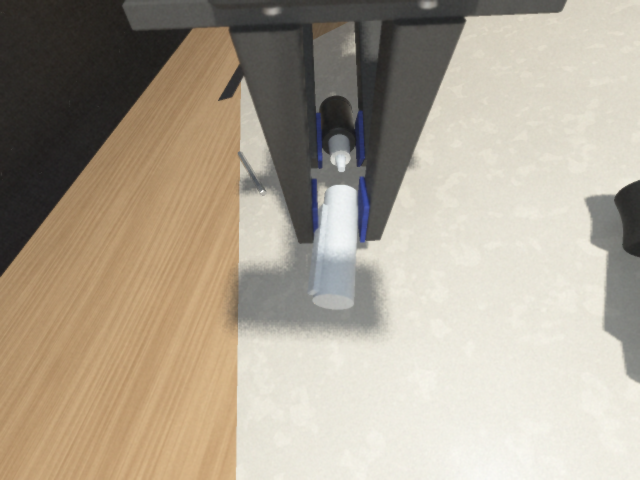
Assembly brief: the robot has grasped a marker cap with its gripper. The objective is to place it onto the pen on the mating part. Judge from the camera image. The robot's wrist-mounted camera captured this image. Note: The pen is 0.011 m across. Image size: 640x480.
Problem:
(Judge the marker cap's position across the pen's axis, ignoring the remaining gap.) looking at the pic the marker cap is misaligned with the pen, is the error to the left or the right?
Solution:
to the left
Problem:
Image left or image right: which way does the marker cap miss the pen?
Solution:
Image left
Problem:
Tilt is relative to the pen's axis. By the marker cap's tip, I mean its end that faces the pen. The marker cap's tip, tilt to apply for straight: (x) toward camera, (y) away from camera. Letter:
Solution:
y
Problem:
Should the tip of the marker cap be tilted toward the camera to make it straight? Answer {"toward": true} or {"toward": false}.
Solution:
{"toward": false}
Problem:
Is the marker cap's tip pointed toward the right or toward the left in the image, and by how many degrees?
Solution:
Toward the right, 8°
